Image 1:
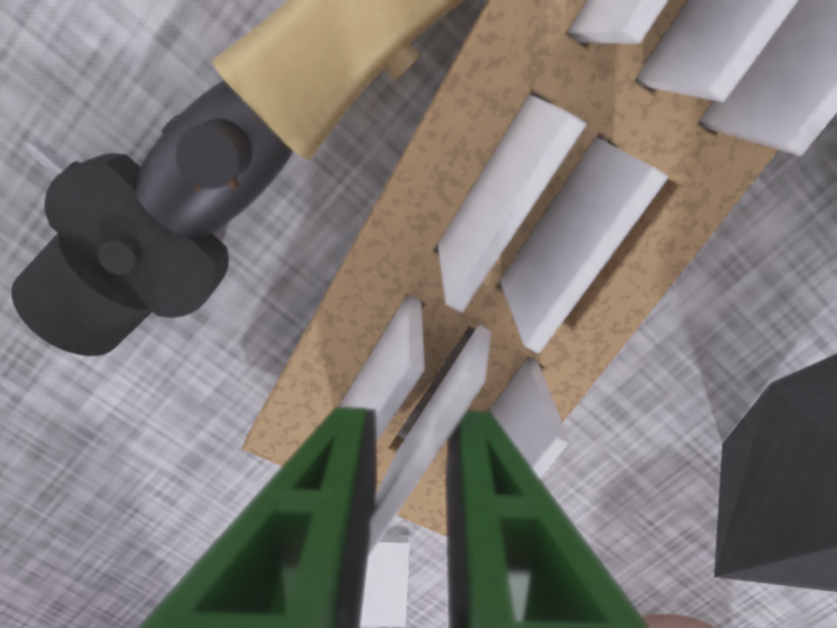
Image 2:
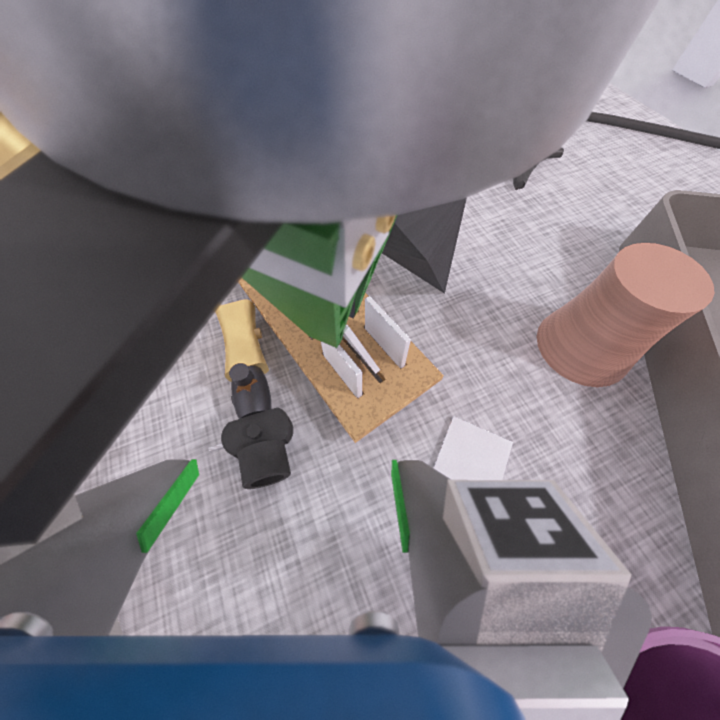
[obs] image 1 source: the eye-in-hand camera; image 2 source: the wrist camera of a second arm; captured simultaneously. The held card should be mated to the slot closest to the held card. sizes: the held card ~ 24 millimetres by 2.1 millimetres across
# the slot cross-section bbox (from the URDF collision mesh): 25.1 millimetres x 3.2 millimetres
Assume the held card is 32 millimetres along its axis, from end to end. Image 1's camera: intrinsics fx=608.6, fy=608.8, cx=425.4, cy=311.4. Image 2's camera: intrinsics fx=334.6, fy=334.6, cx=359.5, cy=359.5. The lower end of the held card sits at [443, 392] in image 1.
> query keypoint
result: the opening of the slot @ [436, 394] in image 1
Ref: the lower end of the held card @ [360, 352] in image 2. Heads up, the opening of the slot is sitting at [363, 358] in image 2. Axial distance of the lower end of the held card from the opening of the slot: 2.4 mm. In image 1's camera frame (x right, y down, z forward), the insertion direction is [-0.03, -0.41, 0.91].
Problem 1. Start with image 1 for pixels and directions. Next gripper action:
Swing the held card's rear end 7° right and 18° away from the camera, pivoting on its leading end. Move the held card 1.1 mm left and 1.6 mm away from the camera. Then slide it straight in.

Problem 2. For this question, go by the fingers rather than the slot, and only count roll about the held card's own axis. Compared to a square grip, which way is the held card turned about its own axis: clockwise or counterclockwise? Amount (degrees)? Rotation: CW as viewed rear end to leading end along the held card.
clockwise, 30°

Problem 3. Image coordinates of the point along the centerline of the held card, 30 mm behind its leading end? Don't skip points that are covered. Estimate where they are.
[414, 465]

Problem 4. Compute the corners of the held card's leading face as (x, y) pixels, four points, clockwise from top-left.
[479, 324], [491, 331], [408, 458], [396, 451]

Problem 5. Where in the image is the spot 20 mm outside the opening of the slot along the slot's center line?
[442, 477]

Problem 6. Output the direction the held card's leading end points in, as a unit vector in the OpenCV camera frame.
[0.13, -0.12, 0.98]

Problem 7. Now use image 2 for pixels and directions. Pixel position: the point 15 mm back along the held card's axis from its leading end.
[346, 334]

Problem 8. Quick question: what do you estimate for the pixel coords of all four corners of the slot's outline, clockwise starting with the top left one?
[342, 339], [349, 335], [385, 378], [379, 383]

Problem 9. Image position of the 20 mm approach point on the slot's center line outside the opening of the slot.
[363, 331]

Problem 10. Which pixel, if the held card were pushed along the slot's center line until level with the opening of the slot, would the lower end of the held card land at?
[360, 355]

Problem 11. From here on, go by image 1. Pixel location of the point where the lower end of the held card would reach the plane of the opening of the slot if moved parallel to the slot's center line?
[442, 384]
